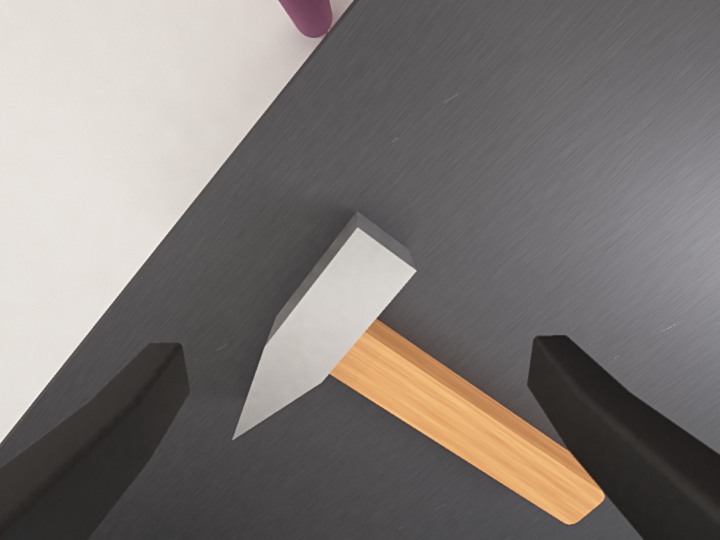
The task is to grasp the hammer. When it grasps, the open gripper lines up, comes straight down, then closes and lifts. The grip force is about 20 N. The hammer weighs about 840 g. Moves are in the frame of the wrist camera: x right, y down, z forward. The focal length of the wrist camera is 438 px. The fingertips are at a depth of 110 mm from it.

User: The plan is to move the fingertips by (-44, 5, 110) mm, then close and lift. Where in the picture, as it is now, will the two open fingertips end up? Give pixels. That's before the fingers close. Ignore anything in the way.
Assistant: (185, 328) and (357, 325)

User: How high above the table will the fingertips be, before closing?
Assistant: 10 mm

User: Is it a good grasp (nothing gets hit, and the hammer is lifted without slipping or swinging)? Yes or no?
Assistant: No
